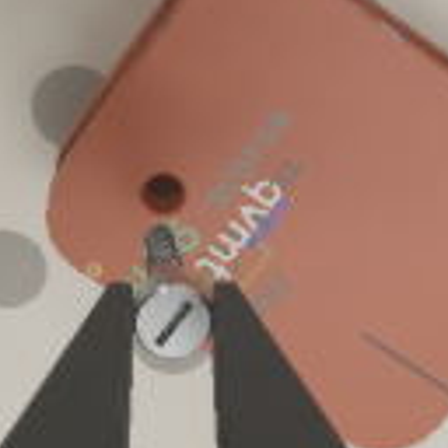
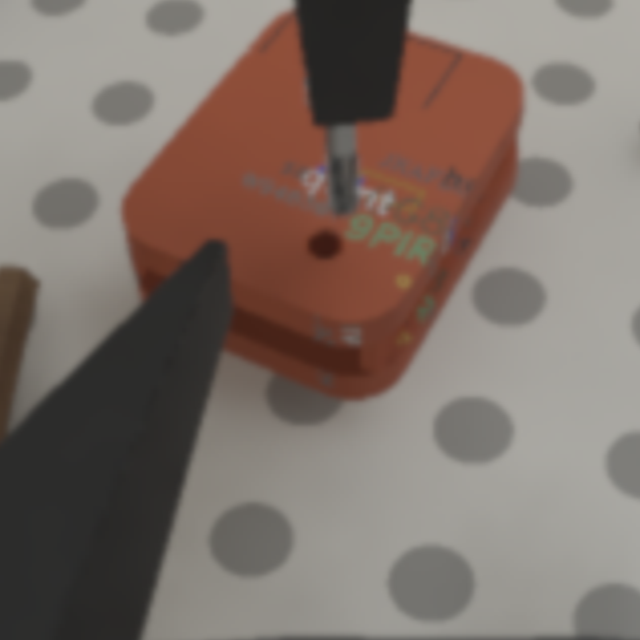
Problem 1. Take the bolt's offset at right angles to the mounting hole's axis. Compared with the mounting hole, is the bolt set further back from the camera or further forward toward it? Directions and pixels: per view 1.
Further back

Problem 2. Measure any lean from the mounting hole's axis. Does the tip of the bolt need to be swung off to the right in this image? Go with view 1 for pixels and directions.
Yes.

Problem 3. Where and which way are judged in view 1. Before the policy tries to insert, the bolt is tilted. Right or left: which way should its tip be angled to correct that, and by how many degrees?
Right, 3.4 degrees
